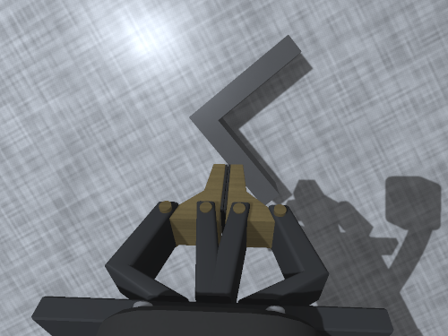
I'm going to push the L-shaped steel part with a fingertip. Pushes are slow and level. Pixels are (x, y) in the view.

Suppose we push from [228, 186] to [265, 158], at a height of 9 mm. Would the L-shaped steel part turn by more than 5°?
Yes.

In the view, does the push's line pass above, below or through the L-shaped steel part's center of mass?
Below it

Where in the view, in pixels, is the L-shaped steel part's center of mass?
[243, 118]

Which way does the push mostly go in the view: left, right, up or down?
right
